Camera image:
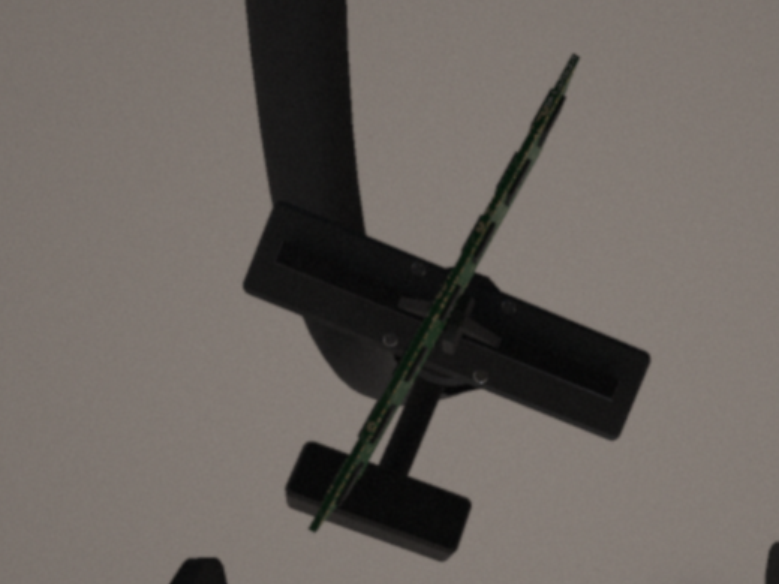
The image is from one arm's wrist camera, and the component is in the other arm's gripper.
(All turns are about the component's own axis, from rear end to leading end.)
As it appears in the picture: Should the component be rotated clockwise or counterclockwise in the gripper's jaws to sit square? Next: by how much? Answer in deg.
counterclockwise, 7.1°

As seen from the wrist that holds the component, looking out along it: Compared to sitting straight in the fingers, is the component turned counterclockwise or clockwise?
counterclockwise

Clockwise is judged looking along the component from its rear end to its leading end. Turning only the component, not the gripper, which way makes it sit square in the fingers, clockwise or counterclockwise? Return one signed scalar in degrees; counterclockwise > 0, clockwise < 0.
-7.1
